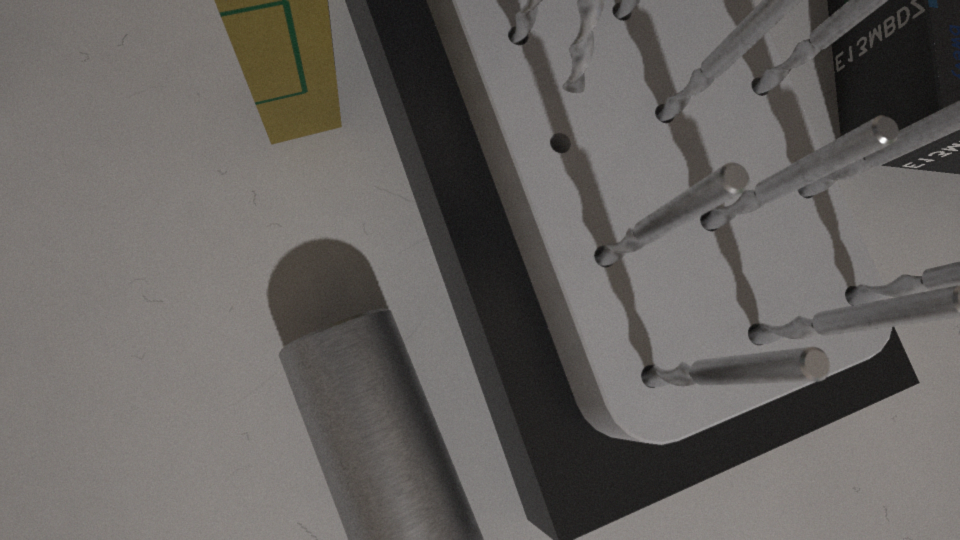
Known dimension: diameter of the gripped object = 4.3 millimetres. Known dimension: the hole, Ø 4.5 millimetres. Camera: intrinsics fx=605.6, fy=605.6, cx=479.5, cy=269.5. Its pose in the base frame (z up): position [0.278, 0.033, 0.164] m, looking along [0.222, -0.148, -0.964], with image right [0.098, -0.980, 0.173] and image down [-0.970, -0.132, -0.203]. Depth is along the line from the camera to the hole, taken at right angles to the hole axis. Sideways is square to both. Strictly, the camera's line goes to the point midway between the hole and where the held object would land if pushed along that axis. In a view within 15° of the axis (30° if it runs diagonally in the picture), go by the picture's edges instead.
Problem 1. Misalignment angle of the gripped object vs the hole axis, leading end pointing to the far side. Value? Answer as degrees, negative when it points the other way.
-1
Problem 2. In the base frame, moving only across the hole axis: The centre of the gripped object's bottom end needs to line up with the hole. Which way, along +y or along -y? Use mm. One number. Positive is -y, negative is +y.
1.5
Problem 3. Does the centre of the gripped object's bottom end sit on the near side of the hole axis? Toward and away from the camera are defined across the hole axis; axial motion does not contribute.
no
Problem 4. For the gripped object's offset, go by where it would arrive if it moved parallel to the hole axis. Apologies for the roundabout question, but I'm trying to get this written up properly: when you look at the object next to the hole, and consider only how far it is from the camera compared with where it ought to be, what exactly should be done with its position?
Move it closer to the camera
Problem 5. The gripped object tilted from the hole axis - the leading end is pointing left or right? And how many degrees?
right, 14 degrees
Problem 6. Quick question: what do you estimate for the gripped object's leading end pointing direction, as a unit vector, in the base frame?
[-0.12, -0.20, -0.97]
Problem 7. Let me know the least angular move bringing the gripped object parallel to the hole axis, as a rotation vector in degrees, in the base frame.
[12, -7, 0]
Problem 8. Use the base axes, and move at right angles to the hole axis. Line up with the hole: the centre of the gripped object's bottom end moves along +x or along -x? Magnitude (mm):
-x, 5.9 mm
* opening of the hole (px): (560, 143)
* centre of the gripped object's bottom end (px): (573, 88)
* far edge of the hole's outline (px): (565, 135)
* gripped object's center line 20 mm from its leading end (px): (589, 10)
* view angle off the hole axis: 29 degrees
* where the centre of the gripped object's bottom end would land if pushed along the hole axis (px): (555, 115)
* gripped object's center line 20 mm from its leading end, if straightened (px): (613, 26)
